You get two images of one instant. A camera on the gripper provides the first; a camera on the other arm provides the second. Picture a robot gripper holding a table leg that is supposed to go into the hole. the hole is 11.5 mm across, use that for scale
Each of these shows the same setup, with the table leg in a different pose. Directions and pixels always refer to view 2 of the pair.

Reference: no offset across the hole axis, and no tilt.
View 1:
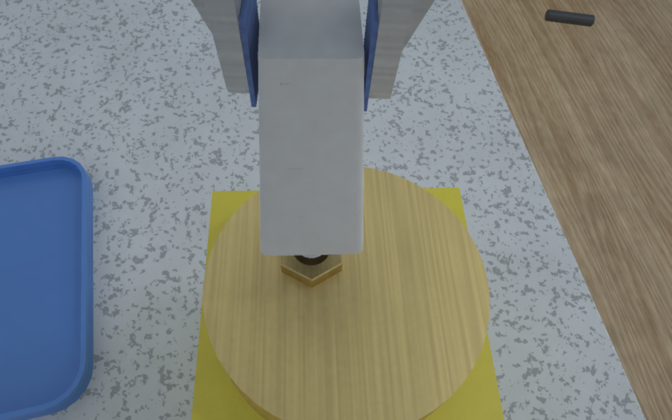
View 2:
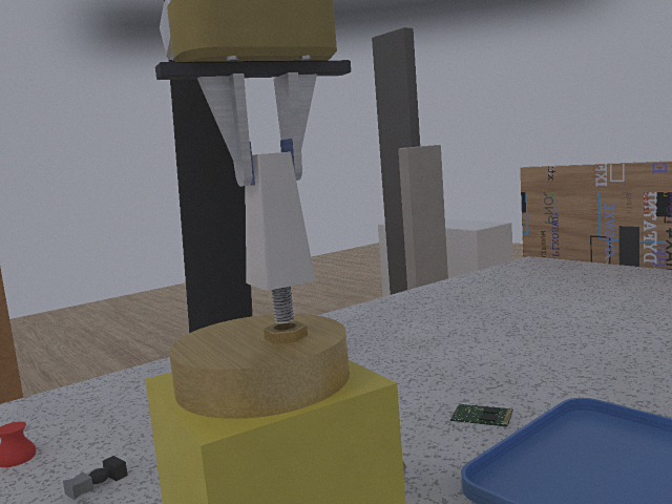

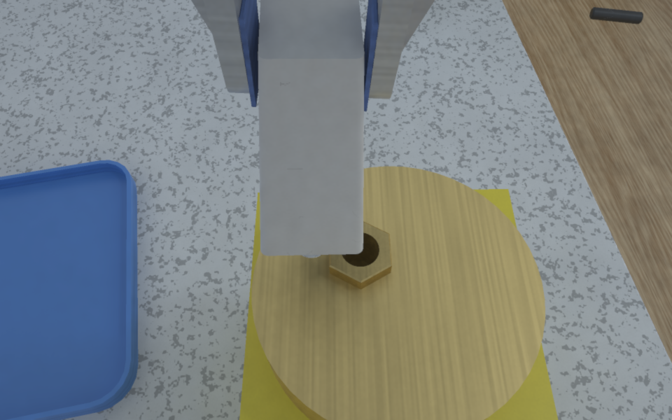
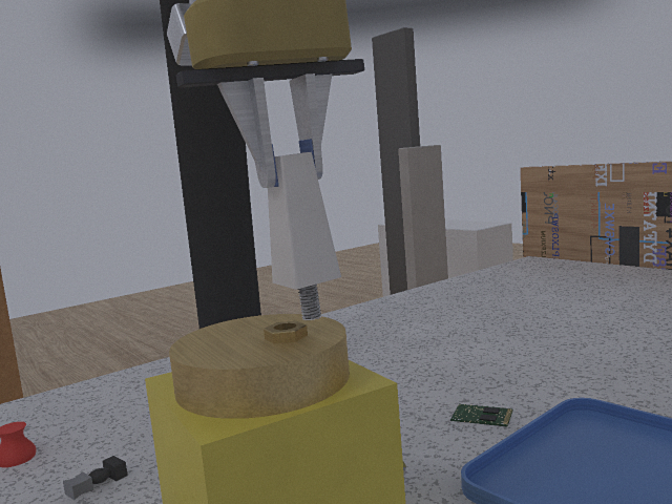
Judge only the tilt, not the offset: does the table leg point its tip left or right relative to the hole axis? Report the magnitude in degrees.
2.8° right
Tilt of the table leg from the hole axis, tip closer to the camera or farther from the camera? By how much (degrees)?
0.8° farther
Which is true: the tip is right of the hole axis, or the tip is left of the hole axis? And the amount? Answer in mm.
13.7 mm right
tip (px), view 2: (312, 317)
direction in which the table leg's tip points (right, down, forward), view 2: [0.13, 0.98, 0.18]
